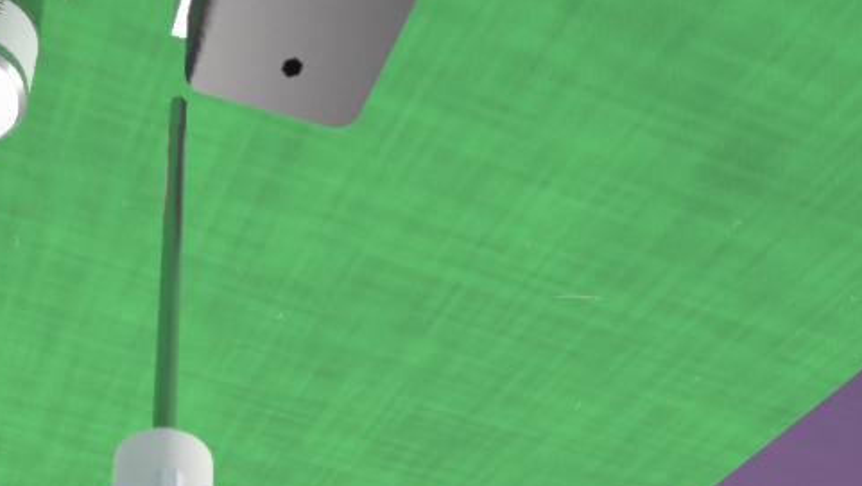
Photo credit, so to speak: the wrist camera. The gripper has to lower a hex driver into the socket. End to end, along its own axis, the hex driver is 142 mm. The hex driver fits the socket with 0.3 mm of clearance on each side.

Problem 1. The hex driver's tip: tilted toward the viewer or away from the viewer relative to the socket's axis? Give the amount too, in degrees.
0°

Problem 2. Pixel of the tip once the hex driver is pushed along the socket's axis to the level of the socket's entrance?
(178, 97)

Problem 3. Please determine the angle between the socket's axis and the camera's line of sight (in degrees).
29

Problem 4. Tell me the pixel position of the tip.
(178, 103)

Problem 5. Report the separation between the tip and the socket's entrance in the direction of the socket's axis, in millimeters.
2

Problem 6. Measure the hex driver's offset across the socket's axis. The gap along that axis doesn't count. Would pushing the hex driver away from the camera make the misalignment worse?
Yes

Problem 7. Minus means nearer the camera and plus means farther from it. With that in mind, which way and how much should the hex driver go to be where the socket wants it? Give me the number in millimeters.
-4 mm
